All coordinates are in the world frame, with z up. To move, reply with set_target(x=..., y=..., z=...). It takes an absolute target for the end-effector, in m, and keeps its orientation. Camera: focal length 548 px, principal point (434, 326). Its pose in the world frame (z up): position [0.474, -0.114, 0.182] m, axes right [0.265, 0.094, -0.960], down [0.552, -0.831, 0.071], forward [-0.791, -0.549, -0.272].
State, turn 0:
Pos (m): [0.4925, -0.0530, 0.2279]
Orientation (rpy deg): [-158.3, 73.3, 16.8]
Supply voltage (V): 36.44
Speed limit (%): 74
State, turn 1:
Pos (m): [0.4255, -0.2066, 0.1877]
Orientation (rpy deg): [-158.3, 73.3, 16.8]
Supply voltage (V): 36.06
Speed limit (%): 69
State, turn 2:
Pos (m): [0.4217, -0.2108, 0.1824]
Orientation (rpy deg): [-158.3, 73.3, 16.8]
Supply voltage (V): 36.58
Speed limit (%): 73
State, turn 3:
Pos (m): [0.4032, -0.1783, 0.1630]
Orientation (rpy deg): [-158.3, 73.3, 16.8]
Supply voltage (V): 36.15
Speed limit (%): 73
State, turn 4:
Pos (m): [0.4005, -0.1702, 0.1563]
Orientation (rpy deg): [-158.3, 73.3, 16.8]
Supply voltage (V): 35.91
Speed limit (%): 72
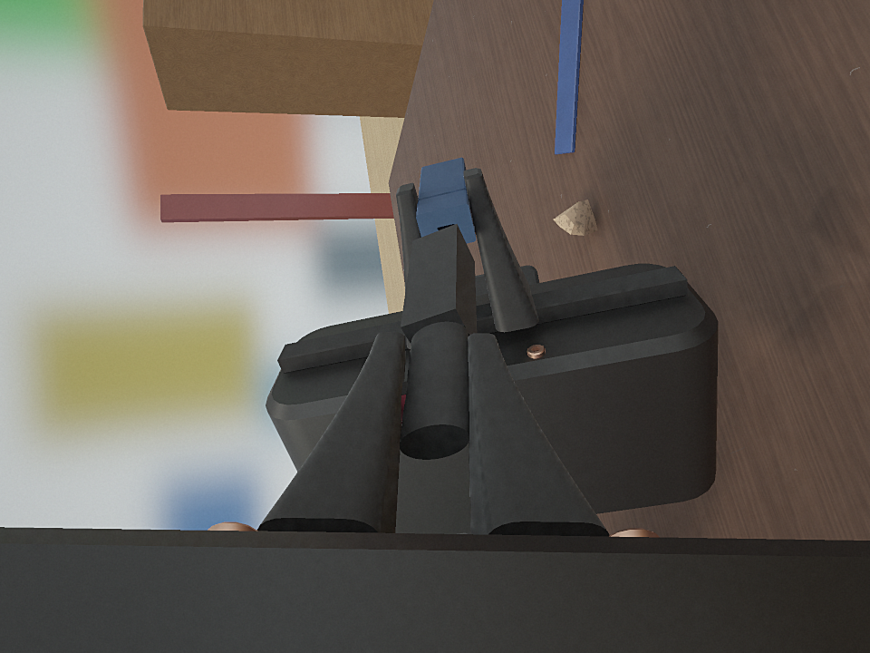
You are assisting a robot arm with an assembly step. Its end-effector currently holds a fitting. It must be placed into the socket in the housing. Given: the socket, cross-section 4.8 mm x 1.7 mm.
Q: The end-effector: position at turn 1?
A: [0.4255, -0.2066, 0.1877]
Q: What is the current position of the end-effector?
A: [0.4005, -0.1702, 0.1563]
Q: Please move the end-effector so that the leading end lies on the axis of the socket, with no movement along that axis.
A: set_target(x=0.4008, y=-0.1757, z=0.1554)
